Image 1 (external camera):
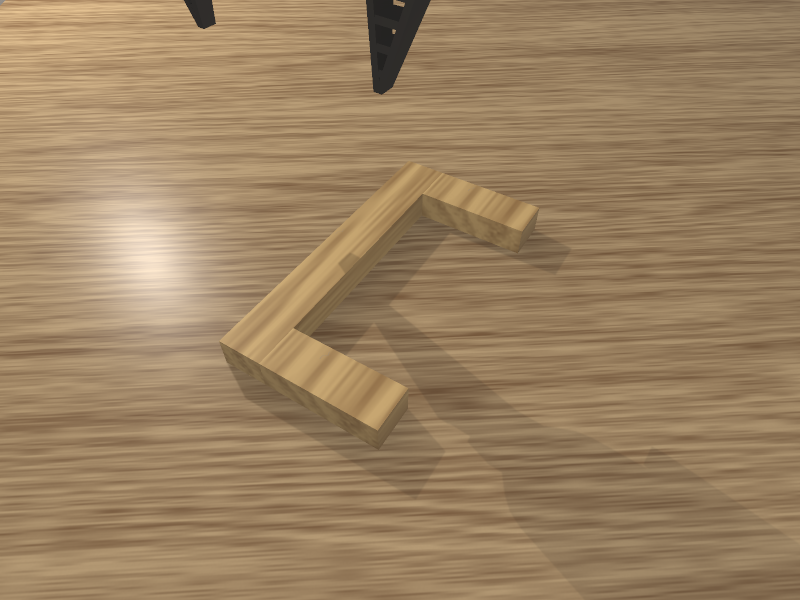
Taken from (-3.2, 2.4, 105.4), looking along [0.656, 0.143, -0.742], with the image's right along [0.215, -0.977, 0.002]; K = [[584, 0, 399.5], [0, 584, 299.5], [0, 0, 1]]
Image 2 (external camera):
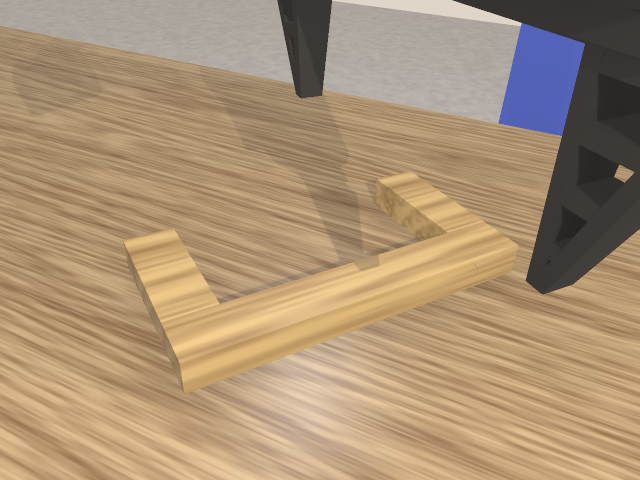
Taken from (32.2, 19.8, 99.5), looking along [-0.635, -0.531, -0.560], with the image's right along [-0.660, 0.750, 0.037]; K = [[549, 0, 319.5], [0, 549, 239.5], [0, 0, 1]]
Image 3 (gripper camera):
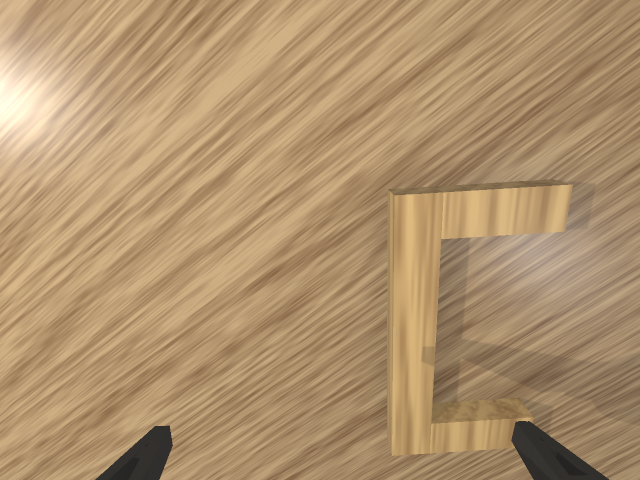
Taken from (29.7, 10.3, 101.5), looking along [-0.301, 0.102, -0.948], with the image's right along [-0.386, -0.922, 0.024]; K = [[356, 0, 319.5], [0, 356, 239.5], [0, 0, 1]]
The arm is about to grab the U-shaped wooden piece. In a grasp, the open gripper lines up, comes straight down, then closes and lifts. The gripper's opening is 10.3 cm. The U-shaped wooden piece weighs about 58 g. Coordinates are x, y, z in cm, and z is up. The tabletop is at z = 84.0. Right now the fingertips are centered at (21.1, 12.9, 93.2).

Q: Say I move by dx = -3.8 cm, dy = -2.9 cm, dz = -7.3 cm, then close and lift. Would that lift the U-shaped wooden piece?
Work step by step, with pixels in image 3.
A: Open fingertips: (311, 350) and (509, 349)
Their height above the table: 1.9 cm
Way in: clear.
Between the pads: nothing. They close 0.4 cm short of it.
Answer: No

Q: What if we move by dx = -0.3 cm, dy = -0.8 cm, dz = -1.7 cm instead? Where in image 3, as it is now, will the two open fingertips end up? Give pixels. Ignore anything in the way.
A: (215, 393) and (511, 390)

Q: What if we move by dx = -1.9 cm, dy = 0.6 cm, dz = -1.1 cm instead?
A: (195, 455) and (491, 451)
